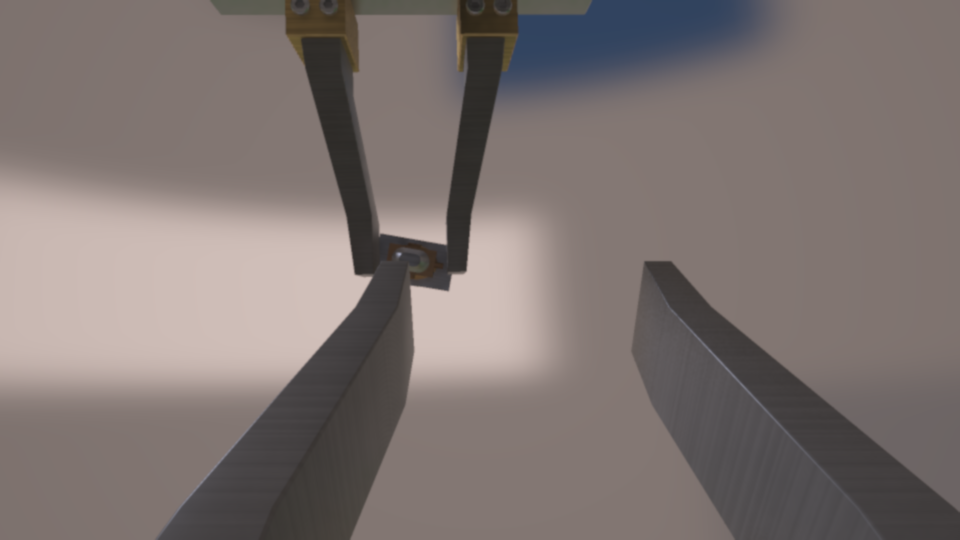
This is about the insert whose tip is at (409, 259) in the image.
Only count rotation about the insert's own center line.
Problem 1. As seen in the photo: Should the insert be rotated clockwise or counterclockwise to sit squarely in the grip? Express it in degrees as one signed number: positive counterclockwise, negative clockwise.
12

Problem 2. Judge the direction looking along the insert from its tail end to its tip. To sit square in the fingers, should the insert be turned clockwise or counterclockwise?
Clockwise

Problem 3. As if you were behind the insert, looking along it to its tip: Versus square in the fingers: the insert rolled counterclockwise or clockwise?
Counterclockwise

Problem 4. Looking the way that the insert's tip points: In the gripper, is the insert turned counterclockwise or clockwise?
Counterclockwise
